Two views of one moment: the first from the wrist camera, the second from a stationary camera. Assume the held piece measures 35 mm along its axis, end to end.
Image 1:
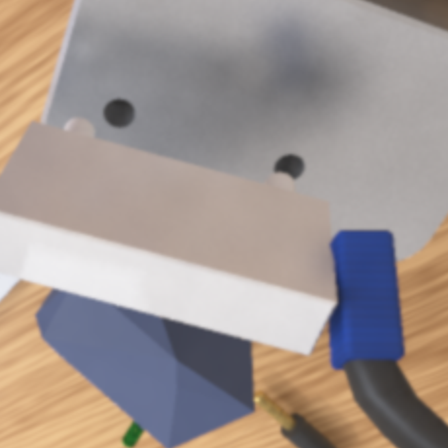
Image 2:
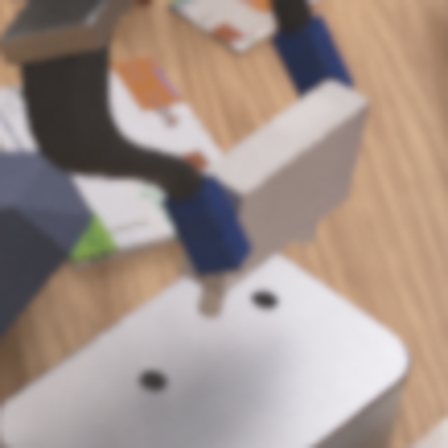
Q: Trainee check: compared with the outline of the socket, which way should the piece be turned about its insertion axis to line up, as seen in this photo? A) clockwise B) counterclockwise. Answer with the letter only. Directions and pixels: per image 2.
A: A
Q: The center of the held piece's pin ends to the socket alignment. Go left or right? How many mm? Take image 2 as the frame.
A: 7.0 mm left
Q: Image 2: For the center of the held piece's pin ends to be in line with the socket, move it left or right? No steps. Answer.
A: left
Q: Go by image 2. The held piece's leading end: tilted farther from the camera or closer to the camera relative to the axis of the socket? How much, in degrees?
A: 7.2° closer
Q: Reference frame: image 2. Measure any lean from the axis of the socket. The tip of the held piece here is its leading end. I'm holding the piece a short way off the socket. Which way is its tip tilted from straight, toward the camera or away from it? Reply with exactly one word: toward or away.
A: toward
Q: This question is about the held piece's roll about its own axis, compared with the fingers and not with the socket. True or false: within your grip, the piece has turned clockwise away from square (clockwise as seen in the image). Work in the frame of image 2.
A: True
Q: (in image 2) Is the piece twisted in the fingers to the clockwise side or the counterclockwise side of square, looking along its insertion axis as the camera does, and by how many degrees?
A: the clockwise side, 12.5 degrees
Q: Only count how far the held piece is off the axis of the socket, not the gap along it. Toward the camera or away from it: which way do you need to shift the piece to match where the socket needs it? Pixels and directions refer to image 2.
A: Toward
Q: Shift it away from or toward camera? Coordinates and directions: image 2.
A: Toward
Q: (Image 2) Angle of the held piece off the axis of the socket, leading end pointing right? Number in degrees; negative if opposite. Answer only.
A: -1.3
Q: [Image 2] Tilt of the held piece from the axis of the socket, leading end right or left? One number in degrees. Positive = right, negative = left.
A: -1.3
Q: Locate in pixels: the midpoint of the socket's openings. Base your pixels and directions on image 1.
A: [206, 141]
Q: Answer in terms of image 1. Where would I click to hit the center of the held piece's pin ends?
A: [180, 156]
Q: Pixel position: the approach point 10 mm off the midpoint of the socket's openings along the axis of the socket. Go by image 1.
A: [208, 167]
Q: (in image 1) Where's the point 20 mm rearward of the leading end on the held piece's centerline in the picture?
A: [165, 222]
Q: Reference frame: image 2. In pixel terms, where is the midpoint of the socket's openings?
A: [210, 339]
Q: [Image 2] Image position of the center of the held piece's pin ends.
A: [256, 275]
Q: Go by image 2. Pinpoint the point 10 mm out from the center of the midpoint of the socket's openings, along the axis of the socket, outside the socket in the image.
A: [216, 304]
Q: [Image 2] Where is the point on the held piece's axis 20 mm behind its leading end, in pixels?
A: [274, 195]
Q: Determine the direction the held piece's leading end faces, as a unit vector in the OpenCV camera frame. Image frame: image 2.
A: [-0.17, 0.87, 0.45]
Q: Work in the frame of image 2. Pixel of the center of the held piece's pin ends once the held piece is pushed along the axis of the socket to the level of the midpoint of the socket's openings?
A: [245, 333]
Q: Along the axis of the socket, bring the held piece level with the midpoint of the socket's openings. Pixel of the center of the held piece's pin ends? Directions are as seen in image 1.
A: [179, 113]
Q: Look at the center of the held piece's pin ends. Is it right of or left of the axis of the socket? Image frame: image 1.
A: left
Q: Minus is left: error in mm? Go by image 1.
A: -4.8 mm
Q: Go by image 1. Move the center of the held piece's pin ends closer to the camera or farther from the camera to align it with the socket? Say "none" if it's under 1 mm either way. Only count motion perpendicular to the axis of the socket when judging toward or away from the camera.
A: farther
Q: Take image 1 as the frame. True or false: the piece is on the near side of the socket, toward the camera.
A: True
